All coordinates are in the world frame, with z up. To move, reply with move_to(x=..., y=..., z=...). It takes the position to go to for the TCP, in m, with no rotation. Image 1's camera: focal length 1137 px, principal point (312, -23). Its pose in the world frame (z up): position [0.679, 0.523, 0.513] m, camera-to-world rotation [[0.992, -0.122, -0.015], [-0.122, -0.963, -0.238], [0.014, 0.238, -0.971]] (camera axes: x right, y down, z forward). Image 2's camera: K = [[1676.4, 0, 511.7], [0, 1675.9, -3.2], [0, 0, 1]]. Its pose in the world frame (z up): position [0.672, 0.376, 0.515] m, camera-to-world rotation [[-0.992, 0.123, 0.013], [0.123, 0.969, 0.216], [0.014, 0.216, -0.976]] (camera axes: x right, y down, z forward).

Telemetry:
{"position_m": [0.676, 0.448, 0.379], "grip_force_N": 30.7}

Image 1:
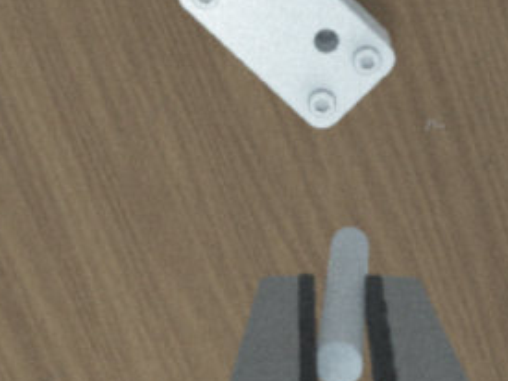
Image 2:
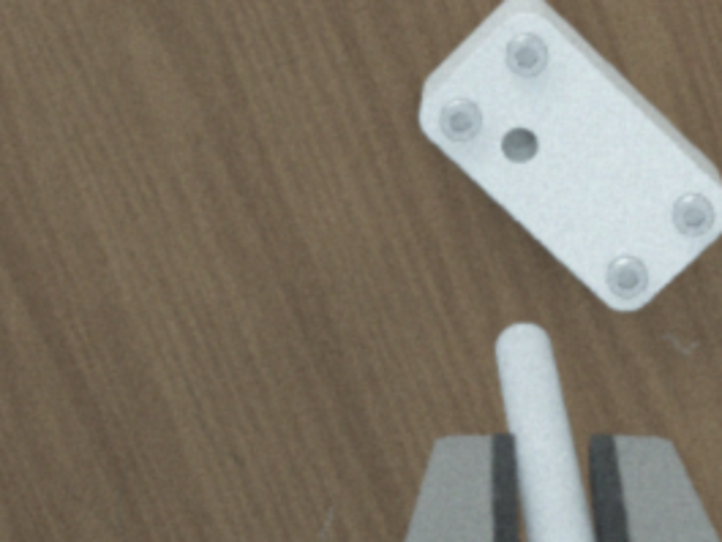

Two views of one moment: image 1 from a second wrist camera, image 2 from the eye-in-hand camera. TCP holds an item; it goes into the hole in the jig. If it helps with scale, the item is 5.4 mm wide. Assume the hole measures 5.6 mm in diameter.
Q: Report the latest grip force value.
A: 30.7 N

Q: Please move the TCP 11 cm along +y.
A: move_to(x=0.676, y=0.558, z=0.379)
